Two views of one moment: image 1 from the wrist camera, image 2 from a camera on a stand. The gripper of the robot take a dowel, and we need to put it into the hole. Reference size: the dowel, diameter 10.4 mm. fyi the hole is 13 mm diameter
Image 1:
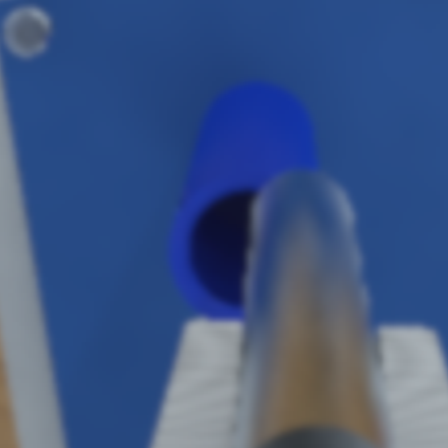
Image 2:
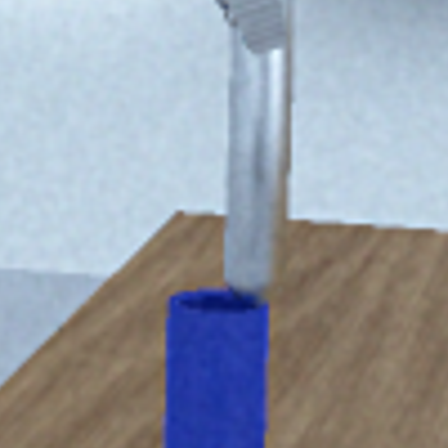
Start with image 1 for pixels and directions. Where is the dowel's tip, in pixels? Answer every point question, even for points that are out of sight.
x=301, y=207
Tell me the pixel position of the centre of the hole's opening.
x=247, y=251
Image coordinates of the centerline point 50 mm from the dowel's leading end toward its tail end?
x=310, y=380
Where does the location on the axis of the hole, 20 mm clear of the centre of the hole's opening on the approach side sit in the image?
x=242, y=310
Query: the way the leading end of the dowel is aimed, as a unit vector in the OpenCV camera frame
[0.00, 0.00, 1.00]
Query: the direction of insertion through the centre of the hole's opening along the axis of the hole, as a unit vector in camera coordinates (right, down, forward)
[0.00, 0.00, 1.00]
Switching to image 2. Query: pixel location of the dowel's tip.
x=254, y=302
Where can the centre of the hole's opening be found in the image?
x=218, y=301
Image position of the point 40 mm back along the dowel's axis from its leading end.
x=261, y=66
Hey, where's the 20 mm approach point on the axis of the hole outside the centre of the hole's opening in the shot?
x=221, y=185
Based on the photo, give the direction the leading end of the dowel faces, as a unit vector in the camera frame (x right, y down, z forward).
[-0.05, 0.97, 0.25]
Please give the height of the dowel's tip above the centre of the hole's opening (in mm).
1 mm
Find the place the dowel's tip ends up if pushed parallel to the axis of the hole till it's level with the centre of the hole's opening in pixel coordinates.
x=254, y=309
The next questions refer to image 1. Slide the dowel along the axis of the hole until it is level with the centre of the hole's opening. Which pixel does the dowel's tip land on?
x=300, y=204
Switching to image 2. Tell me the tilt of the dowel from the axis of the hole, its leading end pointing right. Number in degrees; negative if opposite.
0
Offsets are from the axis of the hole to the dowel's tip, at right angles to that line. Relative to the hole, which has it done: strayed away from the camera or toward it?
toward
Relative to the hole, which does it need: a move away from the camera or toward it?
away
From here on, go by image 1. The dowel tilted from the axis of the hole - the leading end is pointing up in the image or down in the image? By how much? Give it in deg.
0°
